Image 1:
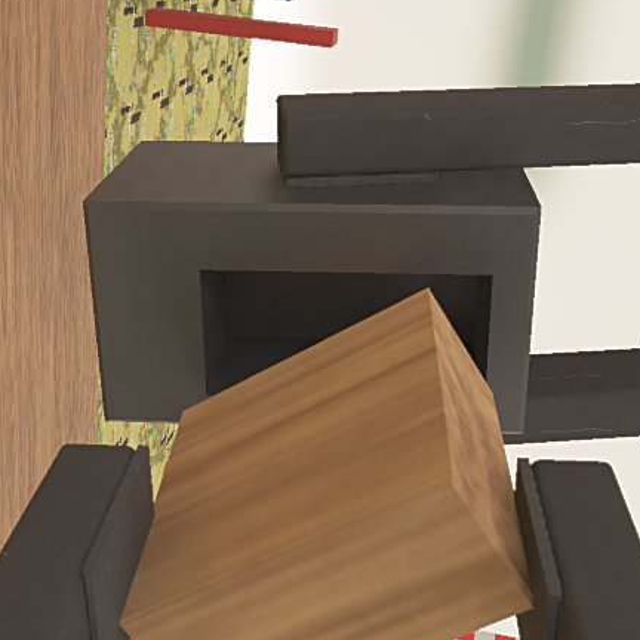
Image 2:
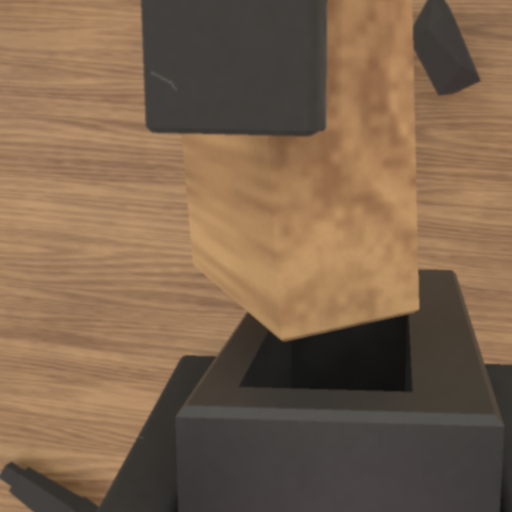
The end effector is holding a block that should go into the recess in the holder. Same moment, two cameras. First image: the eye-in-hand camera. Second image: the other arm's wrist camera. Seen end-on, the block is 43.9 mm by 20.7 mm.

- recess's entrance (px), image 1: (344, 337)
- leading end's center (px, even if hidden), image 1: (335, 400)
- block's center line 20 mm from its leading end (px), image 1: (331, 478)
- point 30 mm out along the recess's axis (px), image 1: (334, 436)
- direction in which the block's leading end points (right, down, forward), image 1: [0.06, -0.41, 0.91]
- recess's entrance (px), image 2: (339, 329)
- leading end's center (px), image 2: (292, 287)
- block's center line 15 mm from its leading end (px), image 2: (286, 195)
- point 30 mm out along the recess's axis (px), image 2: (341, 142)
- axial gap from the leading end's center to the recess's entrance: 6.4 mm
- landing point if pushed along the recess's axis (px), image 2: (292, 325)
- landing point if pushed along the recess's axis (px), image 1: (337, 381)
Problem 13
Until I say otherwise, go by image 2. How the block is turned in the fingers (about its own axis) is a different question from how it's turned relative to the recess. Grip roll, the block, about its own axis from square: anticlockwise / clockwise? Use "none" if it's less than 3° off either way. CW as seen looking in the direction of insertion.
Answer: anticlockwise
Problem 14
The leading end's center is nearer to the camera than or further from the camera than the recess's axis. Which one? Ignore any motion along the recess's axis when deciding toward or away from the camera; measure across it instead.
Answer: further
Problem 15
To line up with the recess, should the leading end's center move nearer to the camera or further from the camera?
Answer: nearer
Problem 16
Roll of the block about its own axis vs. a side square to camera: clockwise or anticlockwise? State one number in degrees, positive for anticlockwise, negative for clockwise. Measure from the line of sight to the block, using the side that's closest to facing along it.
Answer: 21
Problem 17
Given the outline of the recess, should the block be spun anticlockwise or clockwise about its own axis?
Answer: clockwise
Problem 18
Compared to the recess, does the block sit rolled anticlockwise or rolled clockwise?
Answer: anticlockwise
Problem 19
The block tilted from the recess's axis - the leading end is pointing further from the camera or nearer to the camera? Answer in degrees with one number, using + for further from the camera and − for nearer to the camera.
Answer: 1
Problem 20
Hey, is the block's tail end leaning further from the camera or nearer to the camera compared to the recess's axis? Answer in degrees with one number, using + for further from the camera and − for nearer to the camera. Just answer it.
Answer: -1
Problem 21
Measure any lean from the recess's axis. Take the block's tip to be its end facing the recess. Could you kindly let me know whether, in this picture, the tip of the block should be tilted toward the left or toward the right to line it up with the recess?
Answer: The tip should be tilted toward the left.
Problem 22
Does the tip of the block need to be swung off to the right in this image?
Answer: No.
